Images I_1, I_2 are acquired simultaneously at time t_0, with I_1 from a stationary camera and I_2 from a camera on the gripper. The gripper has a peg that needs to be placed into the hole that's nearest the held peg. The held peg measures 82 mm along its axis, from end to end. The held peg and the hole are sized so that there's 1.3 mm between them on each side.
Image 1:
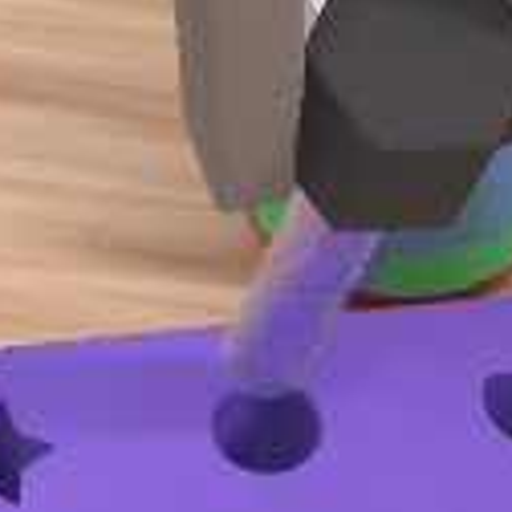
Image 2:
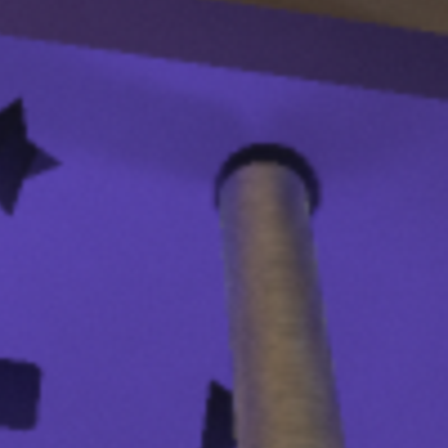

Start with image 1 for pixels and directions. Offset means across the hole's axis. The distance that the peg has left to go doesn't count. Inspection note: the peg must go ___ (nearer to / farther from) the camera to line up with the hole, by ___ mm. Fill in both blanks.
Nearer to, 3 mm
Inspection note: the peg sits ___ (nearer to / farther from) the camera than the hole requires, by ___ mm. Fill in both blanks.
Farther from, 3 mm
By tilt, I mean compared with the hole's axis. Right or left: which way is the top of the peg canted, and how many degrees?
Right, 9 degrees
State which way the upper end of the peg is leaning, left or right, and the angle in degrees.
Right, 9 degrees
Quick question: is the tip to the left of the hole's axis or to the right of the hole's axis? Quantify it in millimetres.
left, 1 mm
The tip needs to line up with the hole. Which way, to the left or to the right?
right
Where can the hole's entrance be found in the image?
(266, 425)
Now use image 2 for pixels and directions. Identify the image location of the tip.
(262, 198)
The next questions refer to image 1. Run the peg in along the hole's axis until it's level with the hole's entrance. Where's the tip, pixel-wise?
(258, 406)
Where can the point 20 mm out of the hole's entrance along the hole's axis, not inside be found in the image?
(275, 333)
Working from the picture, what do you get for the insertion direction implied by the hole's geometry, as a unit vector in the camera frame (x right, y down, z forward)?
[-0.01, 0.45, 0.89]
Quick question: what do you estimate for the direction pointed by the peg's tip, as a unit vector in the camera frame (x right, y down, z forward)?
[-0.15, 0.27, 0.95]
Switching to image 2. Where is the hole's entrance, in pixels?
(266, 193)
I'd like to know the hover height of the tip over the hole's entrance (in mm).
10 mm
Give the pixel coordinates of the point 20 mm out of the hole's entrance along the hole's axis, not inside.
(261, 250)
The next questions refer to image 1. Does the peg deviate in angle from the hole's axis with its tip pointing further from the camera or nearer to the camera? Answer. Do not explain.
further
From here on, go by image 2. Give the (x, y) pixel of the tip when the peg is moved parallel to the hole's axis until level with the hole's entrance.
(265, 171)
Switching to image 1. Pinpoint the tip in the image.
(262, 359)
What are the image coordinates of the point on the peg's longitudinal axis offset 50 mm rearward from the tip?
(353, 183)
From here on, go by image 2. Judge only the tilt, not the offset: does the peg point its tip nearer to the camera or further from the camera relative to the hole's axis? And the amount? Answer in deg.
nearer, 12°
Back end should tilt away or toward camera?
toward
